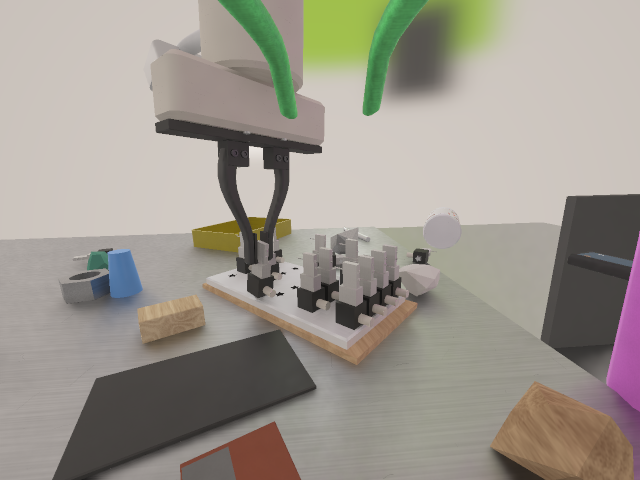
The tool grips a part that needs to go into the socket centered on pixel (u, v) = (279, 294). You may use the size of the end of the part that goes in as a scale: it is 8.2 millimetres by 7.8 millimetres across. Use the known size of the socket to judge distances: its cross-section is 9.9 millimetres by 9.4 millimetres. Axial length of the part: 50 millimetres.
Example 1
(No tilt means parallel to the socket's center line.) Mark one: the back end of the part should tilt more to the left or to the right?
left
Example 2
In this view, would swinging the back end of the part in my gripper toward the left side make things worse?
No
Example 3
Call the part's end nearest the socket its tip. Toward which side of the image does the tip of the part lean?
Left
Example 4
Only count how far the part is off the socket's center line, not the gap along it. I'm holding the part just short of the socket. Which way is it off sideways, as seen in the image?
Left.
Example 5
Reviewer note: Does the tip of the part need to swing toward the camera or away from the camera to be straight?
The tip needs to swing 4° toward the camera.
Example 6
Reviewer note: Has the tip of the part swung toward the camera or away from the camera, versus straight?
The tip has swung 4° away from the camera.
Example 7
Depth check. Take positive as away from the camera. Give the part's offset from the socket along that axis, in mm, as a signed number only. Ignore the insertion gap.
-7
